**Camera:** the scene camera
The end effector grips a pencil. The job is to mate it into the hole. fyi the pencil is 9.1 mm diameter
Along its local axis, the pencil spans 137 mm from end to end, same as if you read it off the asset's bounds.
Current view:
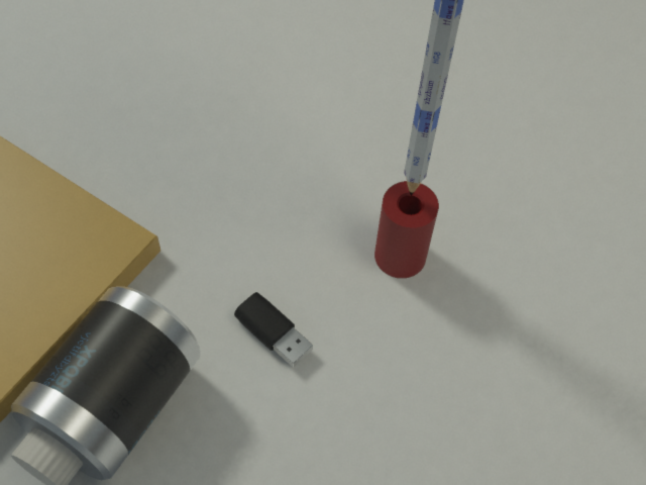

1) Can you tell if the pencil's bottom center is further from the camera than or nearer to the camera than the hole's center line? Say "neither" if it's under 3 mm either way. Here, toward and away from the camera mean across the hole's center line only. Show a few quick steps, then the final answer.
Bottom at (411, 194), hole at (410, 203)
Gap along the axis ≈ 1.5 mm
Pushed straight in, it lands at (410, 196)
Its miss has a component of 7.2 px further from the camera
Scale that way ≈ 1.97 px/mm
Offset = 7.2 / 1.97 = 3.7 mm
Answer: Further

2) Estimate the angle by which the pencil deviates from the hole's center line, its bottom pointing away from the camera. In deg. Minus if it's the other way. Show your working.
If it were straight, the pencil would be seen about 36° from end-on
It's seen about 36° from end-on
Its top leans 36 - 36 = 0°
Answer: 0
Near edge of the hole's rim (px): (408, 213)
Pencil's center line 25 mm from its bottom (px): (418, 157)
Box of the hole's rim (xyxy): [398, 194, 422, 213]
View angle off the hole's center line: 35°
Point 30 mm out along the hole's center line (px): (419, 159)
